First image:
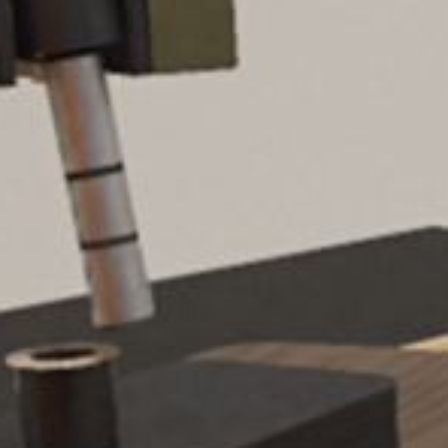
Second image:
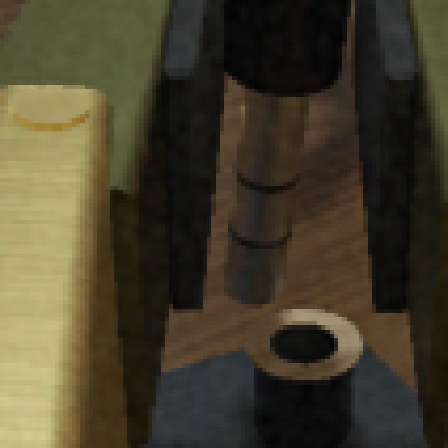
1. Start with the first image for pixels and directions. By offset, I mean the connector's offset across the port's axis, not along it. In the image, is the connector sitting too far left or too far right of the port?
Right

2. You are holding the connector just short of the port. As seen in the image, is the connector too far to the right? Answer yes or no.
Yes

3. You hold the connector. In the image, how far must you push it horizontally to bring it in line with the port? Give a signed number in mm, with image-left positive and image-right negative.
+6.8 mm

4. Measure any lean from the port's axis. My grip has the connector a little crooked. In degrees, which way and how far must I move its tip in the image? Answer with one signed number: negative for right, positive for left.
7.3°

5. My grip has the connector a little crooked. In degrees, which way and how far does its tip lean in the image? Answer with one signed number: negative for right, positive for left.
-7.3°

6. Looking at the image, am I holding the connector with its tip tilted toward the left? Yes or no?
No

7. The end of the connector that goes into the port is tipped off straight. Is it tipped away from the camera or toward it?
toward

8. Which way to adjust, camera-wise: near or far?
Far.
